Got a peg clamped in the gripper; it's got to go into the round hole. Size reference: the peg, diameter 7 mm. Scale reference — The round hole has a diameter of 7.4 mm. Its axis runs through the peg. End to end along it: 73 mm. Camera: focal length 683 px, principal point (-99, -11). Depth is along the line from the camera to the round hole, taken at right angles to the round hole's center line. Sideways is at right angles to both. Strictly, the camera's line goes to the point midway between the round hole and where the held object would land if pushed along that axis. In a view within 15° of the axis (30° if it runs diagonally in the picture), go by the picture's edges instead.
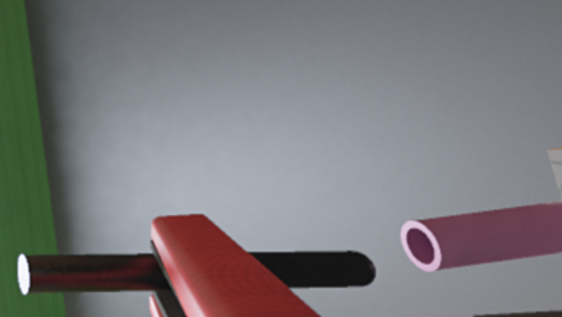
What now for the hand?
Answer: Swing the peg's rear end 5.8° toward the bottom of the picture and 4.3° to the far side, pivoting on its tip. Shift the peg 2.9 mm toward the top of the picture. Then push it straight in.
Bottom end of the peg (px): (371, 268)
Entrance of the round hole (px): (420, 245)
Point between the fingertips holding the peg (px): (176, 261)
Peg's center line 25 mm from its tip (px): (256, 270)
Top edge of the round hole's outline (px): (412, 227)
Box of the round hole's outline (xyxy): [405, 227, 435, 264]
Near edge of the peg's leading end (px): (376, 267)
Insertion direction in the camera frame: [0.99, -0.10, 0.07]
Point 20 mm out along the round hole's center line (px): (329, 258)
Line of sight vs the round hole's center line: 53.2°
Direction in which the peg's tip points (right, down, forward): [1.00, 0.02, 0.09]
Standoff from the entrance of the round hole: 11.9 mm
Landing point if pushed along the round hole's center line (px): (425, 260)
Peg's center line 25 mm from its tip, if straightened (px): (255, 284)
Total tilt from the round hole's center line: 7.2°
